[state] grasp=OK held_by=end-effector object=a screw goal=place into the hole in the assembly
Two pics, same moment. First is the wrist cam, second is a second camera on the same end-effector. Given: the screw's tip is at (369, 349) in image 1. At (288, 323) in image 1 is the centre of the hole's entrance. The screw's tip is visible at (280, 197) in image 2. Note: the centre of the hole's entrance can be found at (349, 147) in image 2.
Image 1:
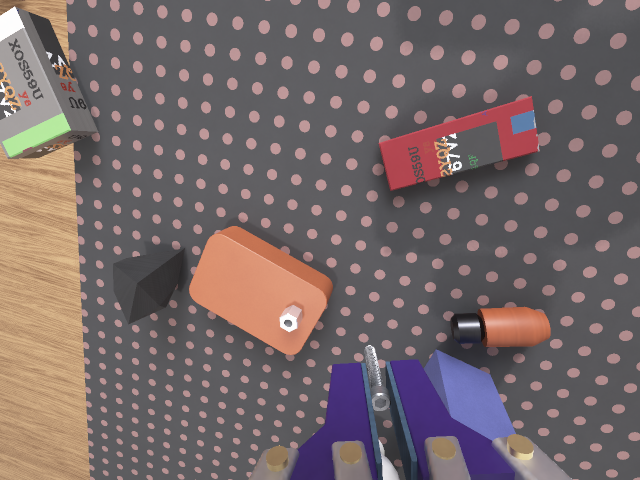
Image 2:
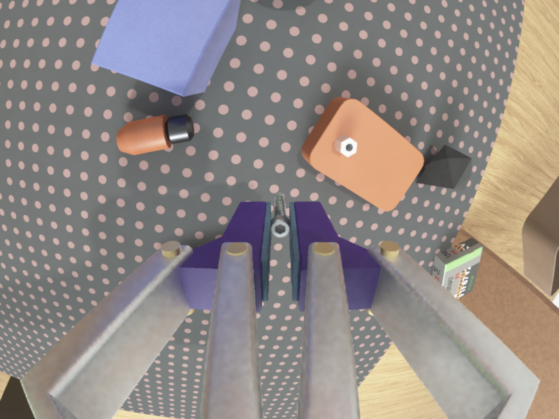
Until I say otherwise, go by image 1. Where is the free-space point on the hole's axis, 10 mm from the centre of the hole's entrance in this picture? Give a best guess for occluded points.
(281, 334)
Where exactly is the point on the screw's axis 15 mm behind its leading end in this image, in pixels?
(375, 378)
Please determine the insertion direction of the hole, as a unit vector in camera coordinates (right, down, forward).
[0.20, -0.26, 0.94]
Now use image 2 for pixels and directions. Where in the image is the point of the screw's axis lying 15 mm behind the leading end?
(280, 214)
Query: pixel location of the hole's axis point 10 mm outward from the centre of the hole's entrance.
(357, 152)
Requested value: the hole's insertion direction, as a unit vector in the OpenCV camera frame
[-0.18, -0.42, 0.89]
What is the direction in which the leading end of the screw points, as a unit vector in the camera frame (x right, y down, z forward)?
[0.00, -0.42, 0.91]
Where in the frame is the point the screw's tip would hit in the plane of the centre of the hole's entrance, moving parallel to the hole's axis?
(267, 170)
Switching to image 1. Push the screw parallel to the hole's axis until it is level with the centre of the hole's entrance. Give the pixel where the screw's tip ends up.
(374, 305)
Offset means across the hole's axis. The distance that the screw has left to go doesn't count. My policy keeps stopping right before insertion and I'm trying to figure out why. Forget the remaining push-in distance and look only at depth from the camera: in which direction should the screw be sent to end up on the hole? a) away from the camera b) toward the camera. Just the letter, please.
a
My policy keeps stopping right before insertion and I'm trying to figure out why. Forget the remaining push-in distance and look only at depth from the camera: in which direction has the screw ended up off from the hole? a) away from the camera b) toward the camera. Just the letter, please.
b
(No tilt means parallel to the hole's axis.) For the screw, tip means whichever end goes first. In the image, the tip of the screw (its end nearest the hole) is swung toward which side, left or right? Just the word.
left
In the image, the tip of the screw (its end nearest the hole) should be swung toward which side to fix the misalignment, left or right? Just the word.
right
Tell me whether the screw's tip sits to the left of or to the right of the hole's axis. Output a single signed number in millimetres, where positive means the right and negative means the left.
+35
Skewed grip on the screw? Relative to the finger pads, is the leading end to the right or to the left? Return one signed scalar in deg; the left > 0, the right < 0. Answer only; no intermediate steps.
0
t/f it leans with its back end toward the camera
true
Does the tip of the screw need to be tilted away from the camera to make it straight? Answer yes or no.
no
